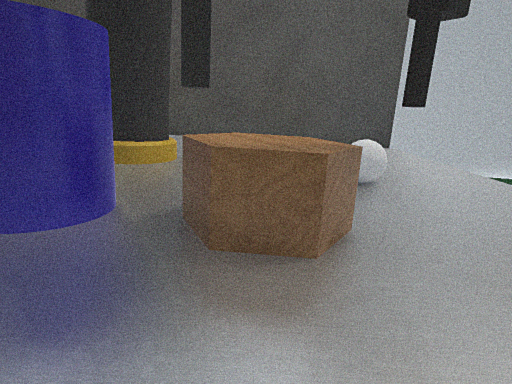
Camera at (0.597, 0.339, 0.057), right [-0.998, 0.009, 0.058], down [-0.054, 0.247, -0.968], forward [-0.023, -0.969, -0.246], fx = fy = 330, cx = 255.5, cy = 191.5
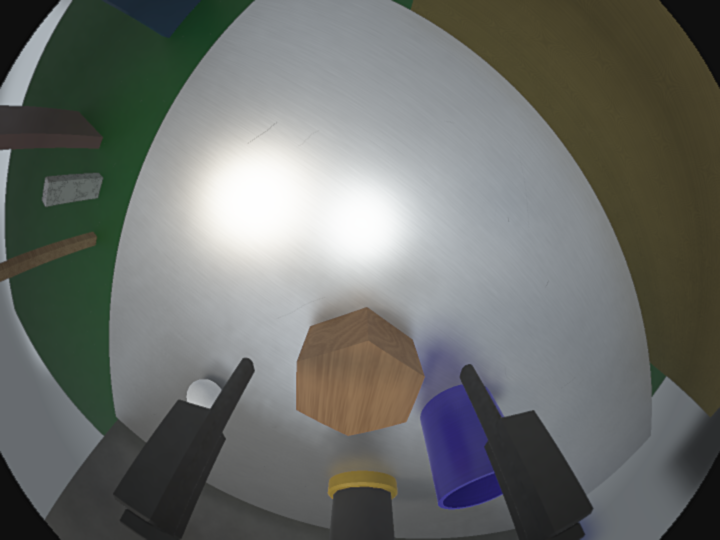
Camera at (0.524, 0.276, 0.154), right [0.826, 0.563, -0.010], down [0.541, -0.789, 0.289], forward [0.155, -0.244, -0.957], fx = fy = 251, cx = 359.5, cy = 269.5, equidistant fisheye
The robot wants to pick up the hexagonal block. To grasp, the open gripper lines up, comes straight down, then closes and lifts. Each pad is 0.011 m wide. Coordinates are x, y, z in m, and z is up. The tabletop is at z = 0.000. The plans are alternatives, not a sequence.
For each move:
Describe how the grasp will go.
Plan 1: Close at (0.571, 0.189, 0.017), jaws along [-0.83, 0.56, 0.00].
A finger hits the hexagonal block on the way in.
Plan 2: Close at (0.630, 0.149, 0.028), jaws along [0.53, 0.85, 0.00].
The fingers miss it, and close on air.
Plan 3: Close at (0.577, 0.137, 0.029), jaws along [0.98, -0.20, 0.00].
A finger catches its edge, and pushes it aside.
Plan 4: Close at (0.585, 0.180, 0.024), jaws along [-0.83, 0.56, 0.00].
It's held firmly, and lifts cleanly.
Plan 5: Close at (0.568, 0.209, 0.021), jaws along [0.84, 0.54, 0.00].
It slips out as the fingers close.
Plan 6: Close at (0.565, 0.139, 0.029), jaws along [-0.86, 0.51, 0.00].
It slips out as the fingers close.
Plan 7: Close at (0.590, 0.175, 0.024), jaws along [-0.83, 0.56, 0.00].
It's held firmly, and lifts cleanly.
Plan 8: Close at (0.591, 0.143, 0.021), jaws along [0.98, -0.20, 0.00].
It slips out as the fingers close.
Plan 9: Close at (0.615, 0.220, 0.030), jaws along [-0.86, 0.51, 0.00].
A finger hits the mug on the way in.
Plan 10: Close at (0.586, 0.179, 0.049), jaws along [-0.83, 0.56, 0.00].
The fingers miss it, and close on air.
